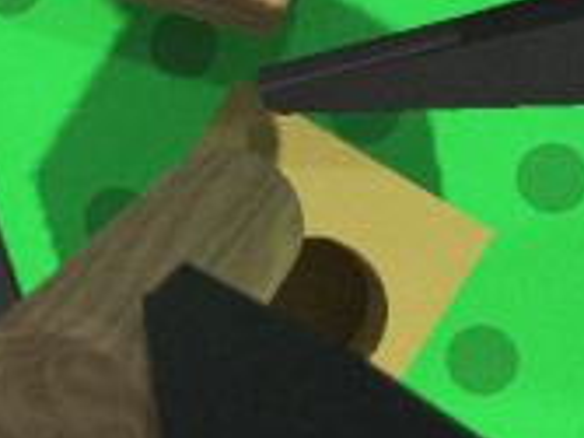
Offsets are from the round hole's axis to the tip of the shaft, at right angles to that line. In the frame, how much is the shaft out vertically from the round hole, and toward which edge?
14.4 mm, toward the top edge

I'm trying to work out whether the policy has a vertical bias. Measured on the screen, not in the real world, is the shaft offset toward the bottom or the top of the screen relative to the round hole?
Top

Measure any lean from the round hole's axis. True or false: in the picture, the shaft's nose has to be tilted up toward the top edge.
False

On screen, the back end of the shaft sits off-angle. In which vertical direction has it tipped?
Down

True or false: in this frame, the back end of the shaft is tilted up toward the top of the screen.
False

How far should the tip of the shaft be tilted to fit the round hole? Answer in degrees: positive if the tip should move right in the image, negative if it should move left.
-11°

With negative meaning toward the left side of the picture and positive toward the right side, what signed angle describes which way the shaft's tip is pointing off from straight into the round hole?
+11°

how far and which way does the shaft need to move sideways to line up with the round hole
12.9 mm right

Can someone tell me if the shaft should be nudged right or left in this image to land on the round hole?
It should be nudged right.

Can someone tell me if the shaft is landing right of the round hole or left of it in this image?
It's landing left of it.
